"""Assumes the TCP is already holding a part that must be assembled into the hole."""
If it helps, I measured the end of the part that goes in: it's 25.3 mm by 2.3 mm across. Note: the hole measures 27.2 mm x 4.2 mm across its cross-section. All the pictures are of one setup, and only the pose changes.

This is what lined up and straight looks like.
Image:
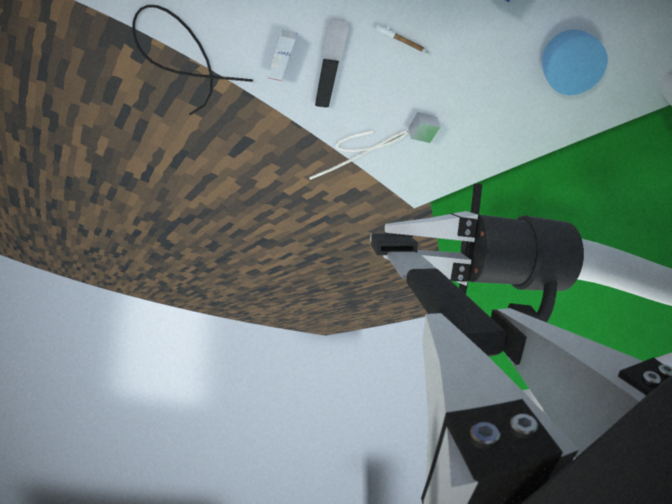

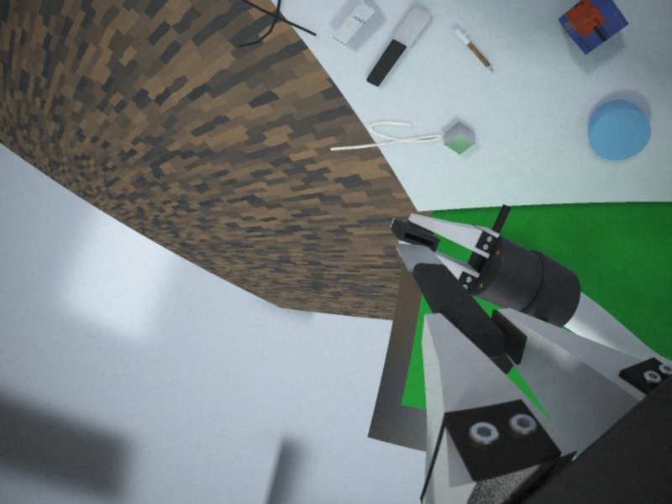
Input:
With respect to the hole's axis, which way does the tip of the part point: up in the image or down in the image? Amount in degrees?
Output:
1° down
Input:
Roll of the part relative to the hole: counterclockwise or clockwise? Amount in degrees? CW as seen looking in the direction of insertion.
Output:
14° counterclockwise
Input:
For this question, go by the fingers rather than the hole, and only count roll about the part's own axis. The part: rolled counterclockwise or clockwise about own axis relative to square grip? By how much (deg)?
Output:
4° clockwise
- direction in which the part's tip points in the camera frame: [0.04, -0.28, 0.96]
